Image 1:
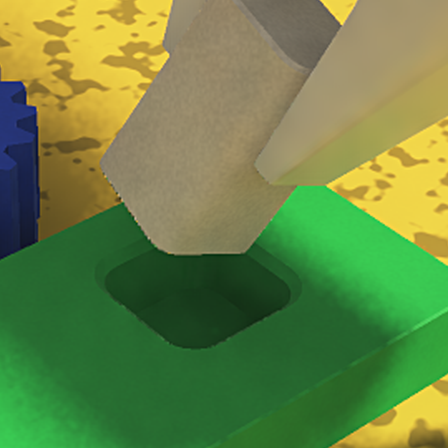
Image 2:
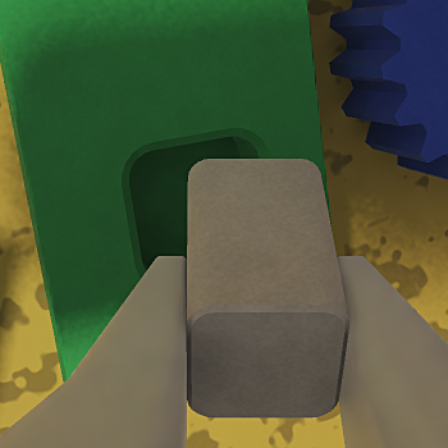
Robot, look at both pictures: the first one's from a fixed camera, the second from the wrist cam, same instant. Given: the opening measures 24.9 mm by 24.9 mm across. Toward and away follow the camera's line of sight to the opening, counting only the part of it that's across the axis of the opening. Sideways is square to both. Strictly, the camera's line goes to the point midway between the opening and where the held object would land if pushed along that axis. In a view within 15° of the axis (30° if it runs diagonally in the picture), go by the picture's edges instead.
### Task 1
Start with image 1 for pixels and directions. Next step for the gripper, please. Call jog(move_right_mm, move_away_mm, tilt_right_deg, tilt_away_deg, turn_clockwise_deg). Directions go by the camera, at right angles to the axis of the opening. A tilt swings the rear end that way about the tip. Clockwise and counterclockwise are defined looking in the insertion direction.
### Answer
jog(4.7, -3.6, -29, -3, -5)
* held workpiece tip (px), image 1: (172, 207)
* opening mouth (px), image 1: (197, 279)
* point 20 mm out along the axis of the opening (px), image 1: (203, 181)
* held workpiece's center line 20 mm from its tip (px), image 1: (238, 115)
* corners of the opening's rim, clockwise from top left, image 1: (91, 271), (204, 215), (305, 288), (189, 351)
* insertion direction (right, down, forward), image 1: [0.02, 0.78, 0.63]
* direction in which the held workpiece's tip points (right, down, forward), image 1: [-0.47, 0.69, 0.56]
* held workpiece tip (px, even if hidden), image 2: (252, 211)
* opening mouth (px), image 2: (203, 211)
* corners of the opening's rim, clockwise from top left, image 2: (126, 156), (259, 132), (275, 262), (148, 289)
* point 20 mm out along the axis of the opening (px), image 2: (235, 232)
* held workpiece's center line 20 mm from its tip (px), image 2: (258, 285)
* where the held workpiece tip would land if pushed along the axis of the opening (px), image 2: (232, 200)
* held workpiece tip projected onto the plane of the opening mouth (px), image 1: (170, 264)
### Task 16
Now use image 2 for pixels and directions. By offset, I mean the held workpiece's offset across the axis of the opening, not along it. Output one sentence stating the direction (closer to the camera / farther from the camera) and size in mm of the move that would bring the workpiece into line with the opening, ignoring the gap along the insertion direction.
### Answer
Move it 3.7 mm closer to the camera.
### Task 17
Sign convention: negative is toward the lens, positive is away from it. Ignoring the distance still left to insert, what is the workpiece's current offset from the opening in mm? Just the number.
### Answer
3.7
